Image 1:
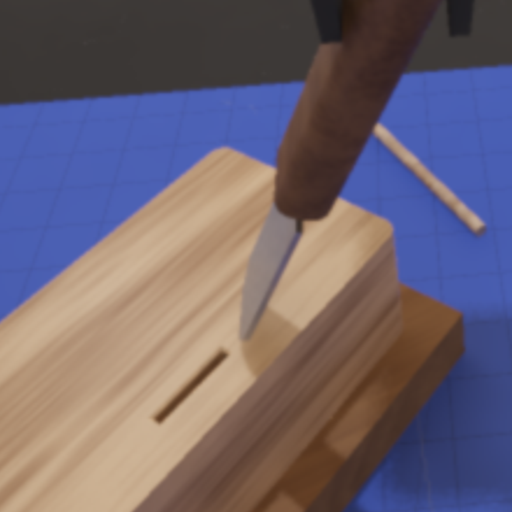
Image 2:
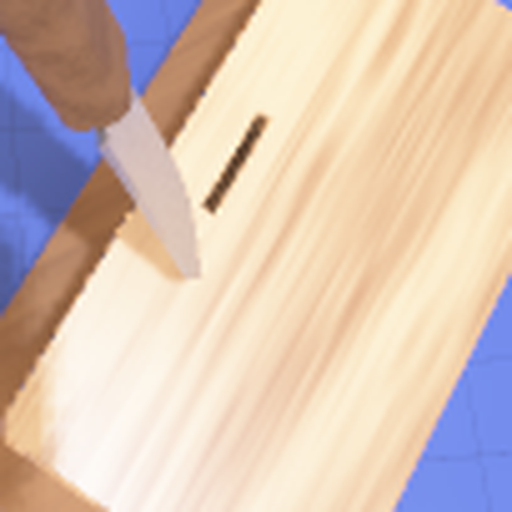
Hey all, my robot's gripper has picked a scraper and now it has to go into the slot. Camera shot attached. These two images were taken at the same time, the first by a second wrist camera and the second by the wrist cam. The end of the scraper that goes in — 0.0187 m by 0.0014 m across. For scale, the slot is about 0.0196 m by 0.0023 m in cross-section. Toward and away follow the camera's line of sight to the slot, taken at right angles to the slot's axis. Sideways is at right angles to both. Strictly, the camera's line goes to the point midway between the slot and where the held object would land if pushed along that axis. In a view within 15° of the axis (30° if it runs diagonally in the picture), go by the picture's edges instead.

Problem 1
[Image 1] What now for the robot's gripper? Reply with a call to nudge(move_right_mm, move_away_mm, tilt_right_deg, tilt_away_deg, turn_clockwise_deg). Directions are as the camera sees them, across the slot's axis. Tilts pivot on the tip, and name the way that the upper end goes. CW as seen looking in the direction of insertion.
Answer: nudge(-13.6, -10.0, -15, 23, 39)
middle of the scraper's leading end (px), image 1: (242, 313)
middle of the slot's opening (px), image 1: (191, 384)
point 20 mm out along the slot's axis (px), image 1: (171, 320)
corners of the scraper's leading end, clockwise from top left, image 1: (242, 287), (245, 287), (241, 340), (238, 340)
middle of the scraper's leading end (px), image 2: (195, 243)
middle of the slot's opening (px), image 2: (237, 161)
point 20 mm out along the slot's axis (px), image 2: (261, 135)
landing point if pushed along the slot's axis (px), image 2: (191, 247)
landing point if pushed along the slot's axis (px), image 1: (245, 326)

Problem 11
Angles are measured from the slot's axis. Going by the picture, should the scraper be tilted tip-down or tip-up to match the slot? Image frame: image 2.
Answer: tip-up

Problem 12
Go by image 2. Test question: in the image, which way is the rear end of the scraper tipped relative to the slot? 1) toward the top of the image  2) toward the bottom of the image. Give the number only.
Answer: 1
